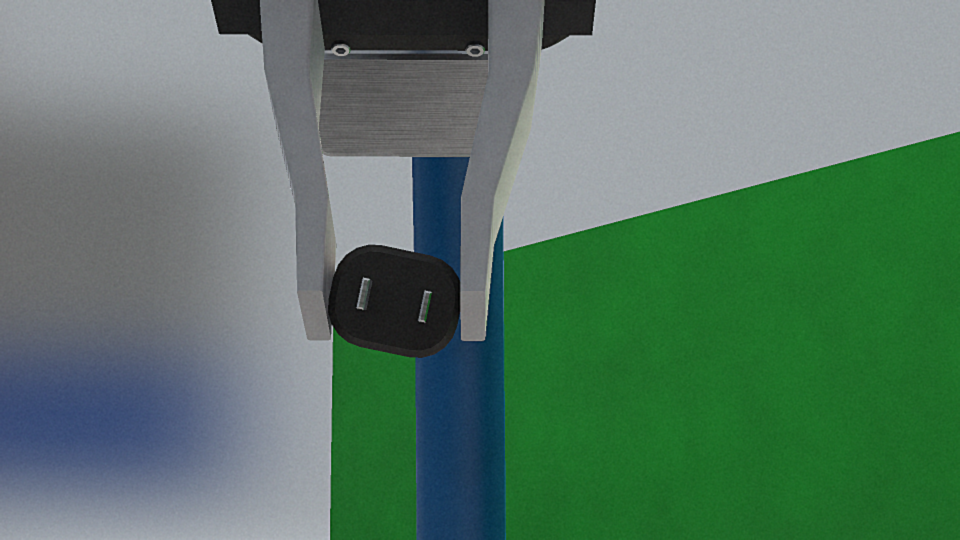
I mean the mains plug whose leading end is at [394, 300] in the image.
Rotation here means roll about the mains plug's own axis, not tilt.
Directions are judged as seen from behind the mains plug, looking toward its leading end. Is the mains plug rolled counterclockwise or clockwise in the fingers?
Counterclockwise
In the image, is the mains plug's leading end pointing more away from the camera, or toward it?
Toward
